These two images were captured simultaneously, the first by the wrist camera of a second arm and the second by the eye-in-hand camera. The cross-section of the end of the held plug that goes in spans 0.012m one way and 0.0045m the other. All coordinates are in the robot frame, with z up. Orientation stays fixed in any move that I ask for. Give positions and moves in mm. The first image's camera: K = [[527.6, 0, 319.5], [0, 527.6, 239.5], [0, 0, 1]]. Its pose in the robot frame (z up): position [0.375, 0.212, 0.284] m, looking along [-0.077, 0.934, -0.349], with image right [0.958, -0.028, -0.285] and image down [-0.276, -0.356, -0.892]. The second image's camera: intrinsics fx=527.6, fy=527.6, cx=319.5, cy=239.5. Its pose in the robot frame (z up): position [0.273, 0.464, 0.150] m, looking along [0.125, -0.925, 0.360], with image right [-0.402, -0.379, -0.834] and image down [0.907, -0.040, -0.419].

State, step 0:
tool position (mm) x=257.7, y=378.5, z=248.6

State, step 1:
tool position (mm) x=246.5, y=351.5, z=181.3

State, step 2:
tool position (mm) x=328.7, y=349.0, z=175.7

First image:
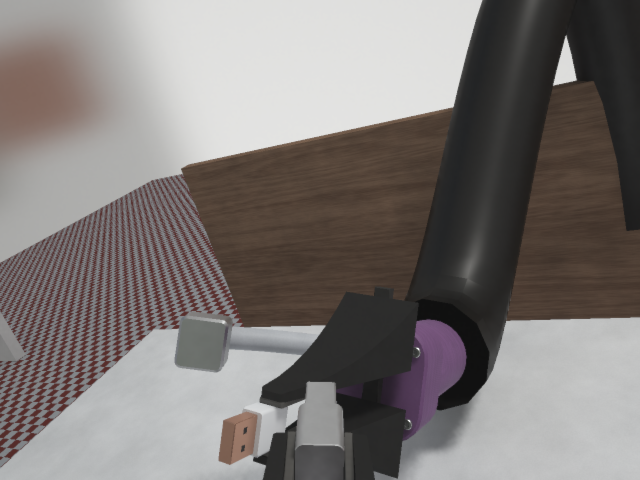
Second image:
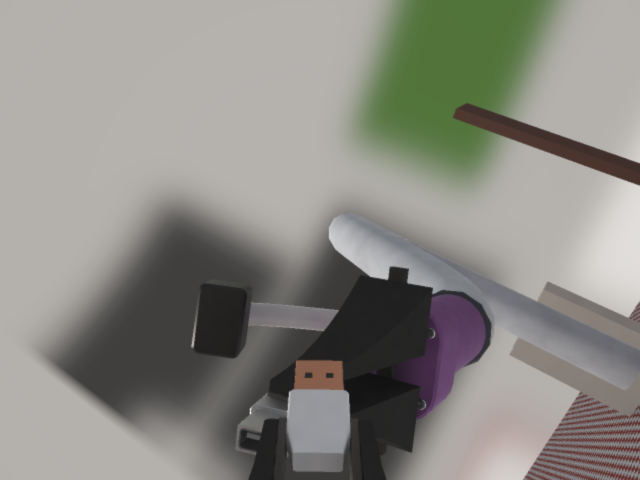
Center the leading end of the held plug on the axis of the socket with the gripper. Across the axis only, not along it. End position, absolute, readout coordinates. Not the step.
x=359.3, y=350.0, z=182.6
